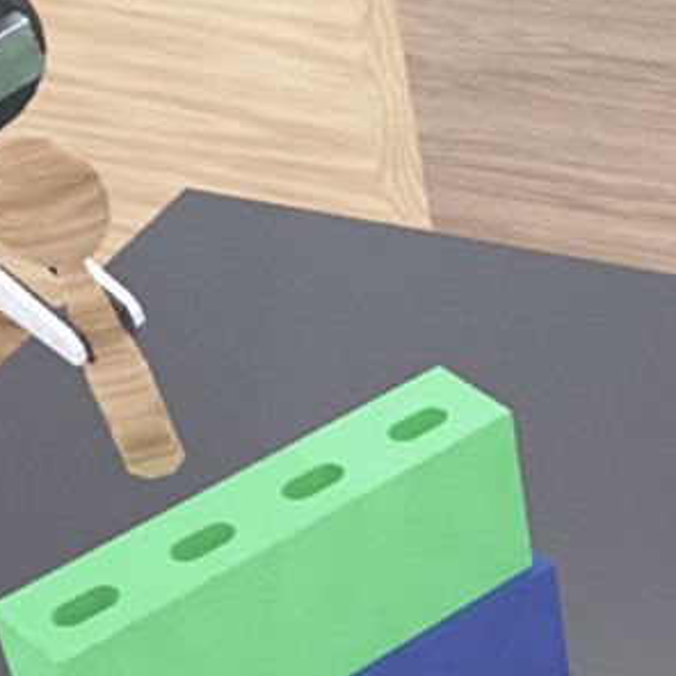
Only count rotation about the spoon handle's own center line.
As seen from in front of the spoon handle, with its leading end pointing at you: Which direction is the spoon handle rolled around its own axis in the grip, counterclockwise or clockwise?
counterclockwise
